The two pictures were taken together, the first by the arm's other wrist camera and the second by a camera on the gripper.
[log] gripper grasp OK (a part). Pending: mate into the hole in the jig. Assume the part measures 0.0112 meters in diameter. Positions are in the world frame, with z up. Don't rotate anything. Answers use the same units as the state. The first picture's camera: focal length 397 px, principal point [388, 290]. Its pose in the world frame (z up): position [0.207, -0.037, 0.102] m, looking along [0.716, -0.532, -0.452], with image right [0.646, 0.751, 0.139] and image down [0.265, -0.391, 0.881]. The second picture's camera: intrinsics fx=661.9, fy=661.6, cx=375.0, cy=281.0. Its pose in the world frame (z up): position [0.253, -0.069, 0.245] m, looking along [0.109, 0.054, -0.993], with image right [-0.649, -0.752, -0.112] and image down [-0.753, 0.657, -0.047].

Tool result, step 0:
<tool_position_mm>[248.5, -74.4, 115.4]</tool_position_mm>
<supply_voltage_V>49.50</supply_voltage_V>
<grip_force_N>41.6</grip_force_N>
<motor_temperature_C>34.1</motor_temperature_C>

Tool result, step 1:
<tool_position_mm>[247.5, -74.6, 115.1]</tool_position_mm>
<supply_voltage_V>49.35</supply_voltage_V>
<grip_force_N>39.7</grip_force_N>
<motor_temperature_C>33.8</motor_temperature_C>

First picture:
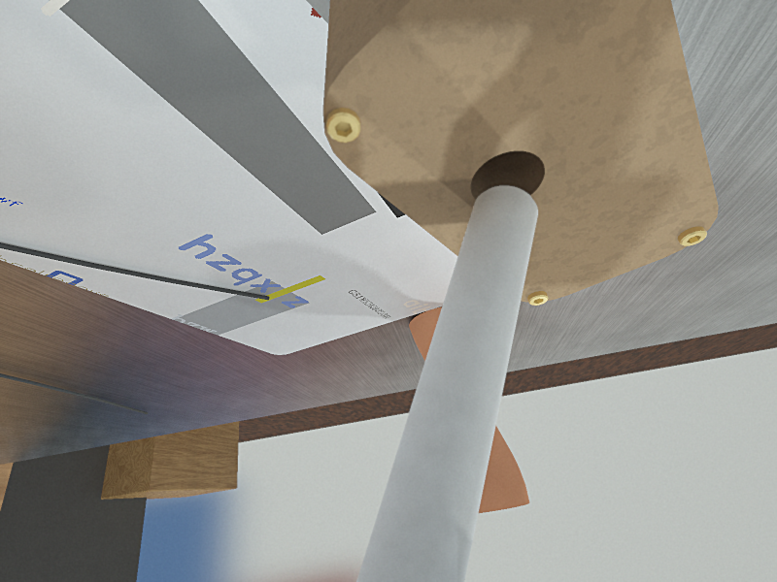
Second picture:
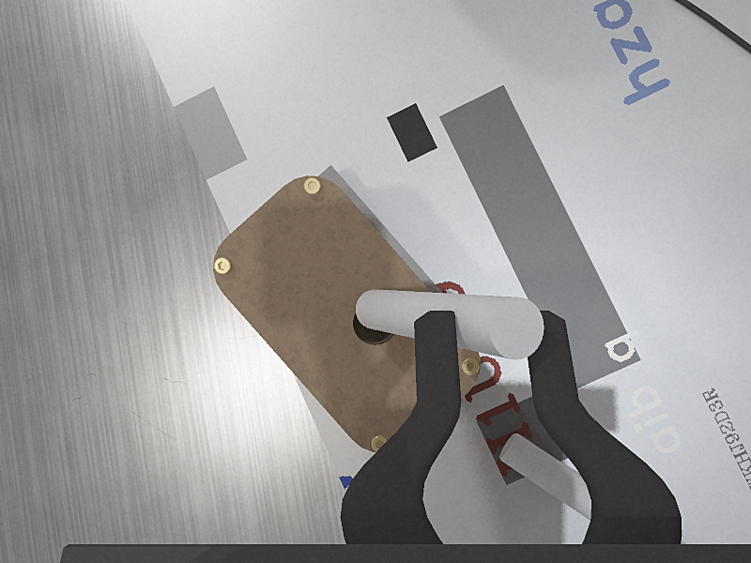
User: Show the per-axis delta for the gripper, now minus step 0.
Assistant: [-1.0, -0.2, -0.3]
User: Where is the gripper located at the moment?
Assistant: [247.5, -74.6, 115.1]
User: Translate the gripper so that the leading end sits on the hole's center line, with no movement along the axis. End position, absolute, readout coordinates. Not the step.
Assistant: [244.0, -72.1, 114.6]
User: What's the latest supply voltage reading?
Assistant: 49.35 V
